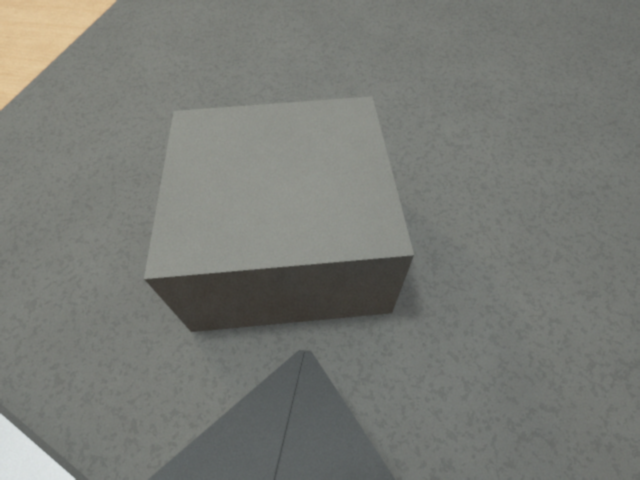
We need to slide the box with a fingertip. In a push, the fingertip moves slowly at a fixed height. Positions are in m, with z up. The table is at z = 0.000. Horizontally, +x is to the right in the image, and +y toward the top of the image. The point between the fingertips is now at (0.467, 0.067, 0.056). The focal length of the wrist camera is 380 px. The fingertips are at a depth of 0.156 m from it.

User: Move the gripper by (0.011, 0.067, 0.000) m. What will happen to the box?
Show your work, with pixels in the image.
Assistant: The push goes from (304, 354) to (329, 222).
In the image, it goes mostly up.
The center of mass is at (283, 212). Projected to the push's height, it's at (279, 187).
The push's line passes right of the center of mass.
Pushing up, right of the center of mass, turns it counterclockwise.
Answer: It slides, and turns counterclockwise by about 15° (seen from above).

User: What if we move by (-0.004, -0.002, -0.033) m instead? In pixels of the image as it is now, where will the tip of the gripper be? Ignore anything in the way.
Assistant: (299, 378)

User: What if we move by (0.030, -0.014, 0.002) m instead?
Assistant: (380, 388)

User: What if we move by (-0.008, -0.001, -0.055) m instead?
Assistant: (294, 386)
